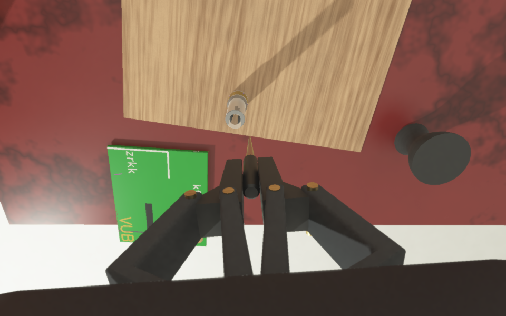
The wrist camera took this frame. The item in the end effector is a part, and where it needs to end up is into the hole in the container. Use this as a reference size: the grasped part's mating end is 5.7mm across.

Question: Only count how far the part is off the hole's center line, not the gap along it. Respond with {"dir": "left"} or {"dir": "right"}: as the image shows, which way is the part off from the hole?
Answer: {"dir": "right"}
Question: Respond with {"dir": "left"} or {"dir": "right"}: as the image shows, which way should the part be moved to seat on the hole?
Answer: {"dir": "left"}
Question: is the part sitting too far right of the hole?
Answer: yes
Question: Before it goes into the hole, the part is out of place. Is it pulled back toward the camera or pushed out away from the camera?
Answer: Pushed out
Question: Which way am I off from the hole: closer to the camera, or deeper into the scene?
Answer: Deeper into the scene.
